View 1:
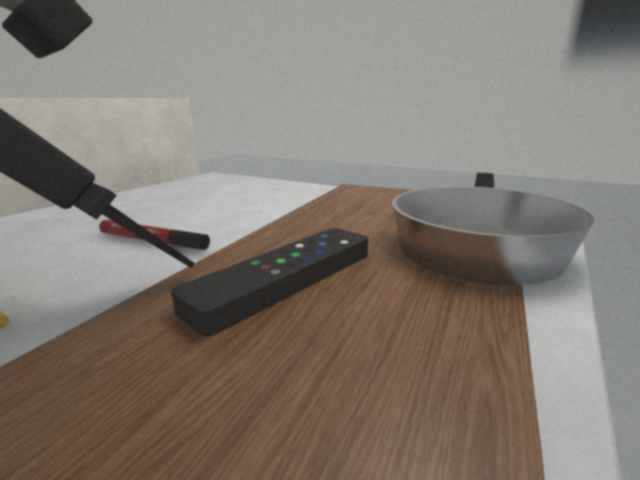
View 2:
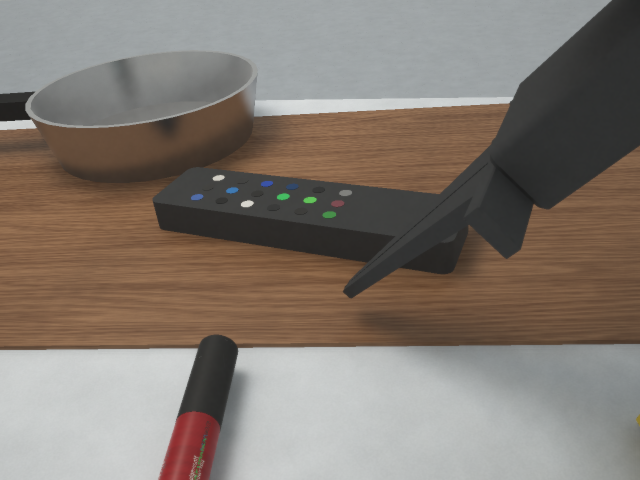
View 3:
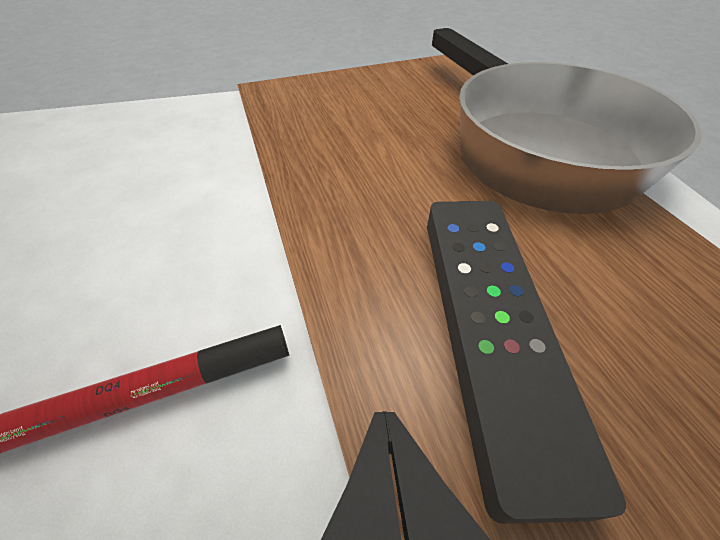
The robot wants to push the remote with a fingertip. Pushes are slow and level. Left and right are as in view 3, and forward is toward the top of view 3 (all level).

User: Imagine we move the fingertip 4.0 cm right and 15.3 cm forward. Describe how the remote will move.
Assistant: It slides along with almost no turn.
